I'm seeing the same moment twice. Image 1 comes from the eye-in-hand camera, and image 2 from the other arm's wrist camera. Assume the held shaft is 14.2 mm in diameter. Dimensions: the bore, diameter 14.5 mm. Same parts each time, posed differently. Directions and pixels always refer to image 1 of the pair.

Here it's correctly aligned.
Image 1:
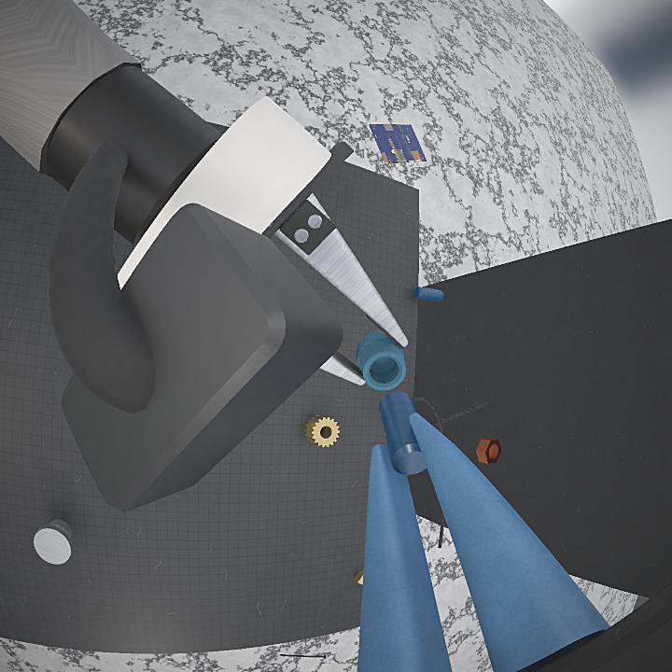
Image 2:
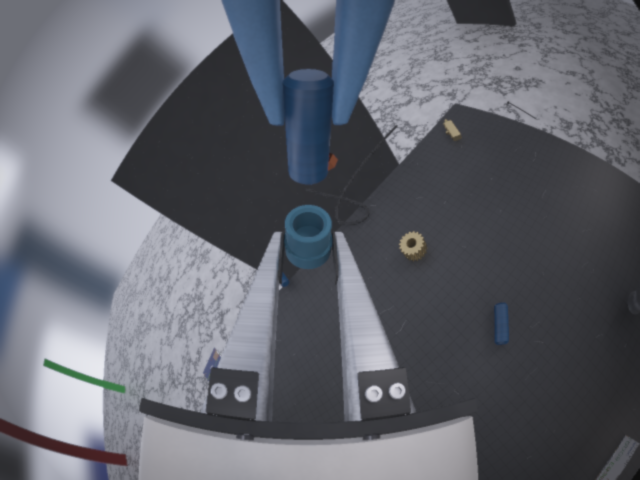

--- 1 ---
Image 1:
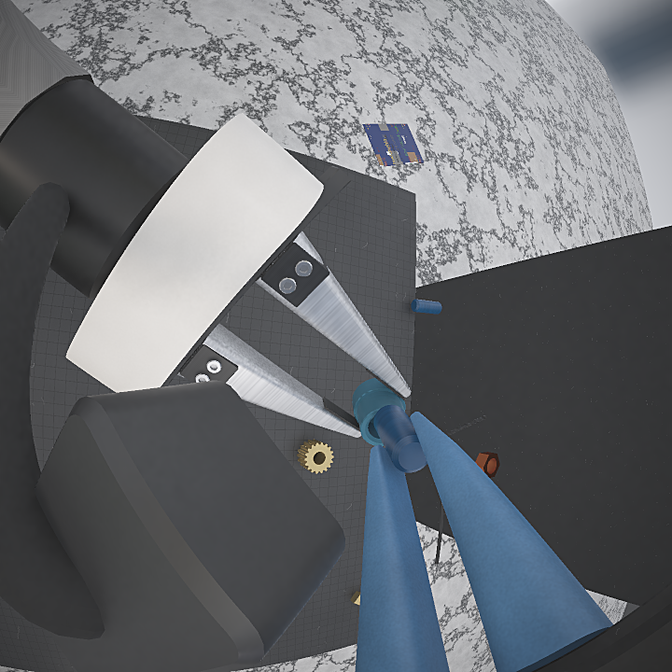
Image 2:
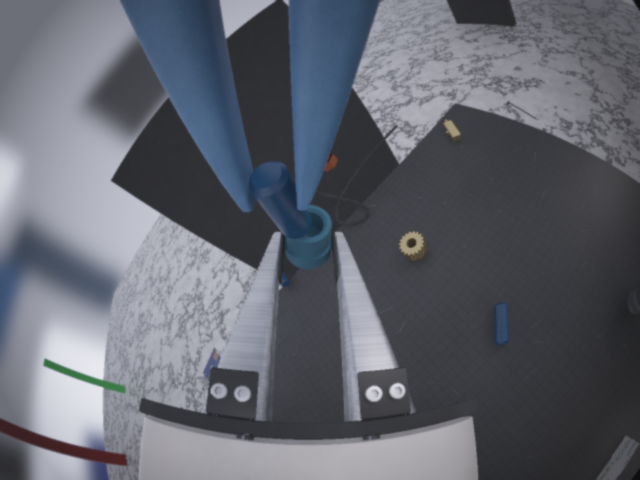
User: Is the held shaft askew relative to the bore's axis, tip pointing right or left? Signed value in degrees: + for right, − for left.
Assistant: -6.2

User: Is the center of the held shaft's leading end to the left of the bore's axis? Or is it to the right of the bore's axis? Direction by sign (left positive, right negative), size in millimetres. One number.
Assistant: -2.9

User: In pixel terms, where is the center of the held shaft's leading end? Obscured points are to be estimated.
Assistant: [389, 419]

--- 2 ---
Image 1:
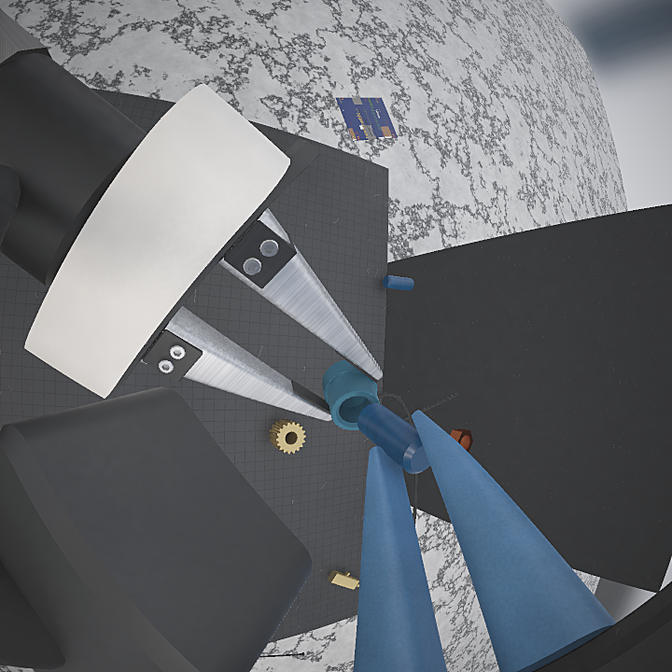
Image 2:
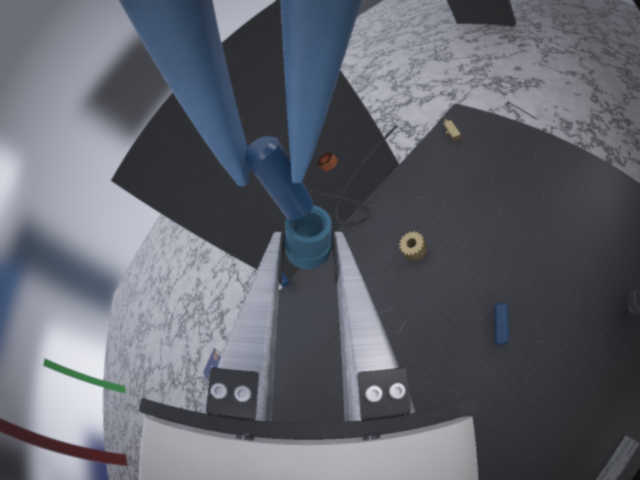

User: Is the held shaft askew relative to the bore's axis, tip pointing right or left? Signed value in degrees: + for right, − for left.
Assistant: -19.4

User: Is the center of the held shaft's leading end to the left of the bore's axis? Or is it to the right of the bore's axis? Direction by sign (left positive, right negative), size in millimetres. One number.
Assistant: -5.1

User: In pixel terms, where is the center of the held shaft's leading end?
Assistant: [370, 417]

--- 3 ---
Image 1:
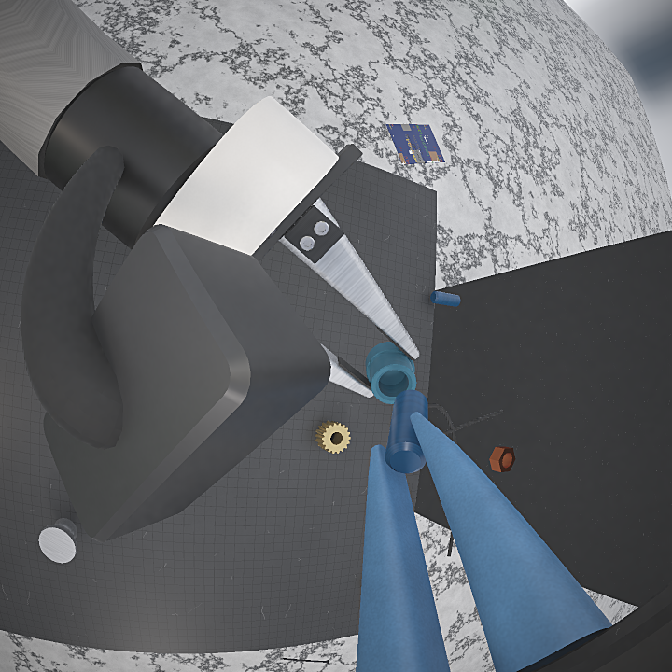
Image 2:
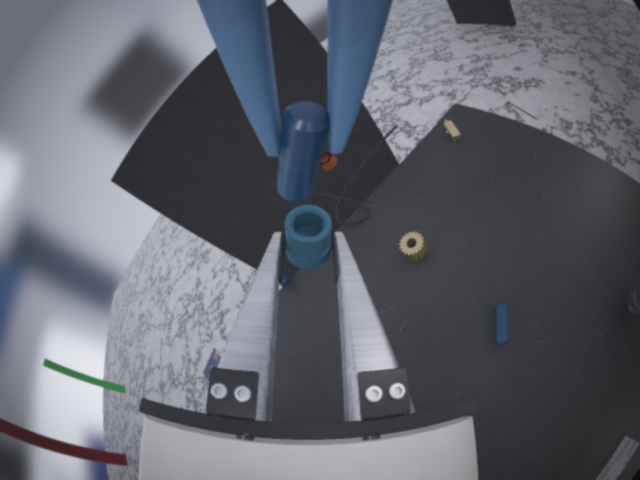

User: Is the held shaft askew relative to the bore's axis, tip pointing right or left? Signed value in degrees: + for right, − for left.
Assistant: 11.0

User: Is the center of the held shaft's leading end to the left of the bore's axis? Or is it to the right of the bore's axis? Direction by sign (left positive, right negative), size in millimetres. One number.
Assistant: -5.5

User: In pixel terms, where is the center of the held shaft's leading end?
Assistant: [411, 402]

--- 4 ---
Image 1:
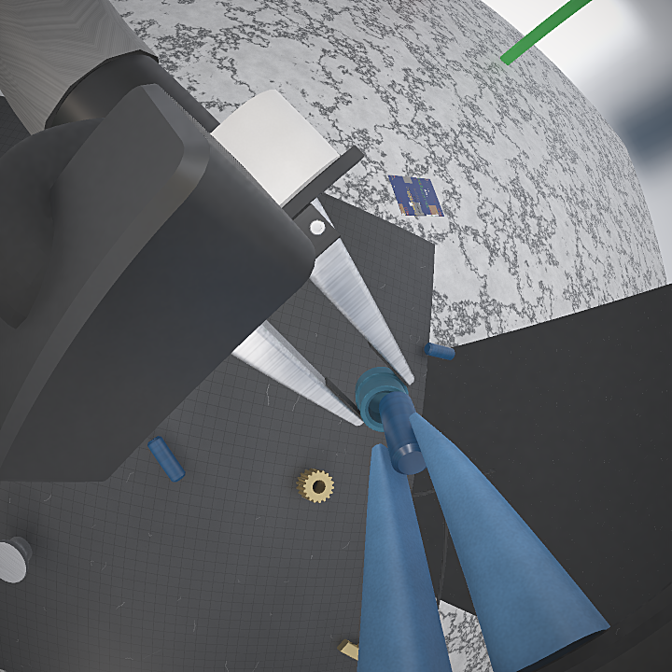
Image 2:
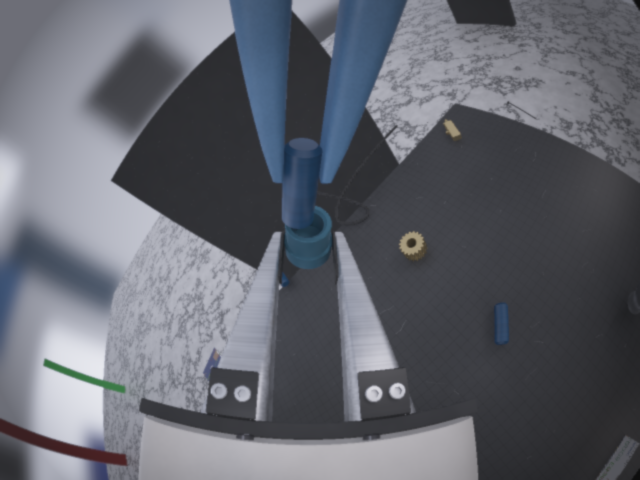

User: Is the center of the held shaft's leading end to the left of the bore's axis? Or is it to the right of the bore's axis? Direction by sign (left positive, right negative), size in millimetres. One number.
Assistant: -4.5

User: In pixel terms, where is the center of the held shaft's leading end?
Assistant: [394, 403]
